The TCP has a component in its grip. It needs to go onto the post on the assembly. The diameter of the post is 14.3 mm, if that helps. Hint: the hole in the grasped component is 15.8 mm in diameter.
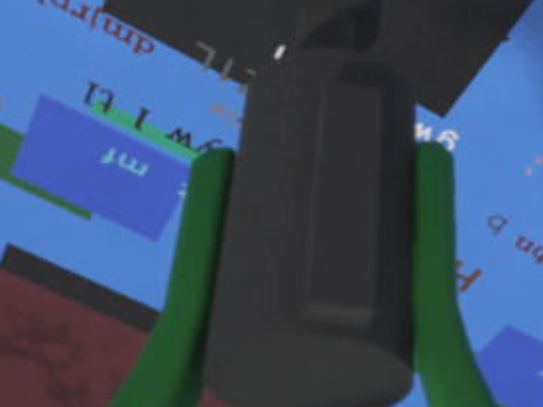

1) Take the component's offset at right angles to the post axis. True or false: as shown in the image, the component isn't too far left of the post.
True
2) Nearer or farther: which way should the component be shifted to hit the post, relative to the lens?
Farther
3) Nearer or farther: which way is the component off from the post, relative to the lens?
Nearer
